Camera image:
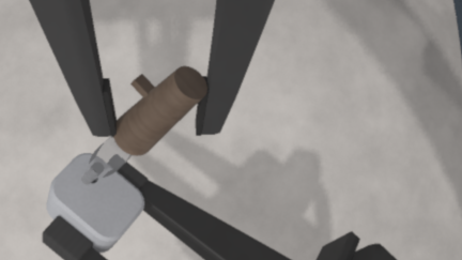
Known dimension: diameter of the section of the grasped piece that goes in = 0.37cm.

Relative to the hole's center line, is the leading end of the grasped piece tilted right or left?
left
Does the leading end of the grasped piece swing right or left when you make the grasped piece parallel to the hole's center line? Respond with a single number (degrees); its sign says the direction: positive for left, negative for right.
-10.9
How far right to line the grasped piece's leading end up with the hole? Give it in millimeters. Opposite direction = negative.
1.7
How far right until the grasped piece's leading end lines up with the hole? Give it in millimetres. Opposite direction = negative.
1.7
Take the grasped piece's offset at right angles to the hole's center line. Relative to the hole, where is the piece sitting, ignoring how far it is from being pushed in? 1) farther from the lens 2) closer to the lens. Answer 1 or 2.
2
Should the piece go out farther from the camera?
Yes
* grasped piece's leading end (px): (86, 179)
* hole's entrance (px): (92, 177)
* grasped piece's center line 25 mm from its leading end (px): (117, 150)
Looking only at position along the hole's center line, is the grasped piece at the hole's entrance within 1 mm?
yes
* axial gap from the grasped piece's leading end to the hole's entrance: 0.5 mm
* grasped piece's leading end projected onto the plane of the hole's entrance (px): (86, 179)
